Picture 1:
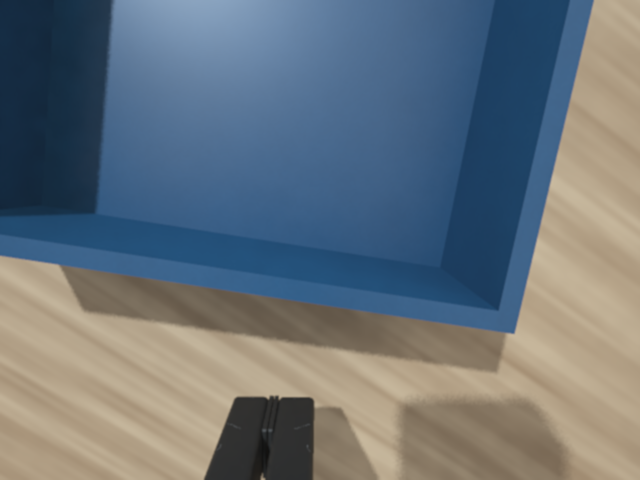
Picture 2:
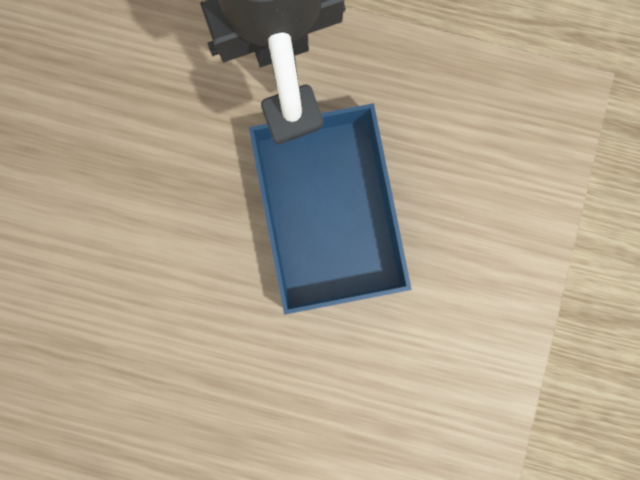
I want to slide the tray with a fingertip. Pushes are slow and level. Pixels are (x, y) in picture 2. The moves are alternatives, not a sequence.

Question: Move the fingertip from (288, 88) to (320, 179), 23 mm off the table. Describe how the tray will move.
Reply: It slides along with almost no turn.

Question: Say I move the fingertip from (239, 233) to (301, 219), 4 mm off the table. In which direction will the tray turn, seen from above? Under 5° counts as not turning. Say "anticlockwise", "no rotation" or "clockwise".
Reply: no rotation

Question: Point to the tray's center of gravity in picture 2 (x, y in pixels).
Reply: (328, 211)

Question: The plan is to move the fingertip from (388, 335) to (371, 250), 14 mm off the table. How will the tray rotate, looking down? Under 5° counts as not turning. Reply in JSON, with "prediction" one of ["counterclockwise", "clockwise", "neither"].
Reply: {"prediction": "counterclockwise"}

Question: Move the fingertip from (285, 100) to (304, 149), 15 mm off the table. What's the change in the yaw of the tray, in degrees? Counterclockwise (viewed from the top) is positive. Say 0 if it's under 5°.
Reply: 0

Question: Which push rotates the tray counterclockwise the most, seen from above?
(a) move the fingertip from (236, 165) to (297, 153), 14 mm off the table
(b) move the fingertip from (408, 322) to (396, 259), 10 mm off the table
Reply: (b)

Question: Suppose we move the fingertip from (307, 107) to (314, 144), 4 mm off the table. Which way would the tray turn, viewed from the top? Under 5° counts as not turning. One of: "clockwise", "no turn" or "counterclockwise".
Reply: no turn

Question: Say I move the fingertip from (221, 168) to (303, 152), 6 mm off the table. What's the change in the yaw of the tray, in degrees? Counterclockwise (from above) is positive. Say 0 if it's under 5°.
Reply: -24

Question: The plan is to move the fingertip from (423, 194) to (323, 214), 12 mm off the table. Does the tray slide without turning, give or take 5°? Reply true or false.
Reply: true

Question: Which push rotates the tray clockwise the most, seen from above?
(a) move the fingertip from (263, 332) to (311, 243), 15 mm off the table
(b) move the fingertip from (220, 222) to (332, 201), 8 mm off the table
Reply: (b)
